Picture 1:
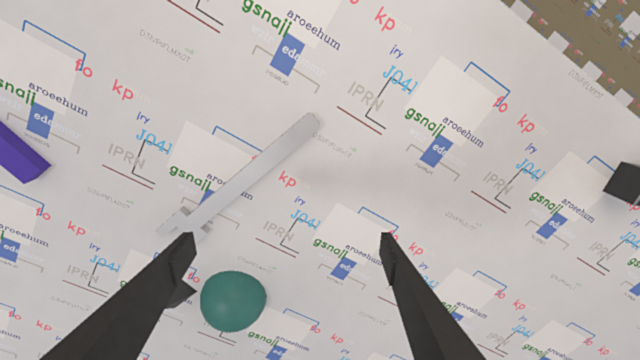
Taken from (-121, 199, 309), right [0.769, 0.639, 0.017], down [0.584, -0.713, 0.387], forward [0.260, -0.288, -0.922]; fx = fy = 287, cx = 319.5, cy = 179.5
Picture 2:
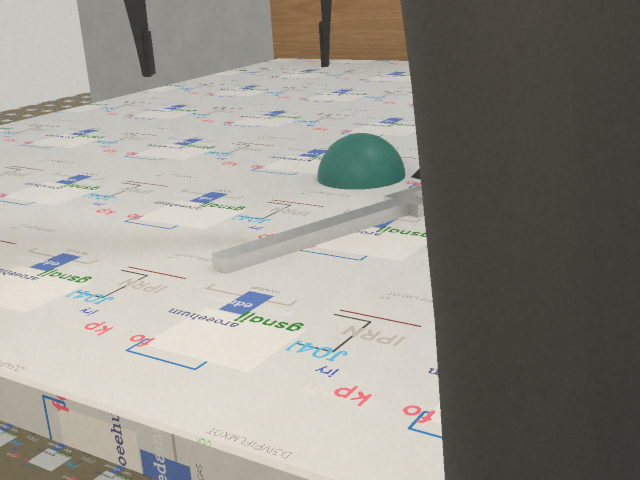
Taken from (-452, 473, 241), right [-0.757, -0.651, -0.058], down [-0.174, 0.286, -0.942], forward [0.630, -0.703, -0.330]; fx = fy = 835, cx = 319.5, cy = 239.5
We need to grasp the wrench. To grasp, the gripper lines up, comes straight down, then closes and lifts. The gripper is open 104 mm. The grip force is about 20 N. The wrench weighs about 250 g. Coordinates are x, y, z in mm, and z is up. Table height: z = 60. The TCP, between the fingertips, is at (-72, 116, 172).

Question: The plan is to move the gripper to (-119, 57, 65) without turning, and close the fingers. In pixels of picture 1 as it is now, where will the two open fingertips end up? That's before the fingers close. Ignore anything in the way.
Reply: (162, 188) and (275, 188)

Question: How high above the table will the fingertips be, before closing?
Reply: 5 mm

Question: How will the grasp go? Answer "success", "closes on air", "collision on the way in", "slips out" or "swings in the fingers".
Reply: success

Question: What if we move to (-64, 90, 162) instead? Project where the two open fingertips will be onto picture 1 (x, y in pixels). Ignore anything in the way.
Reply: (191, 266) and (356, 266)

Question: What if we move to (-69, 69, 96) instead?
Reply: (204, 227) and (325, 227)
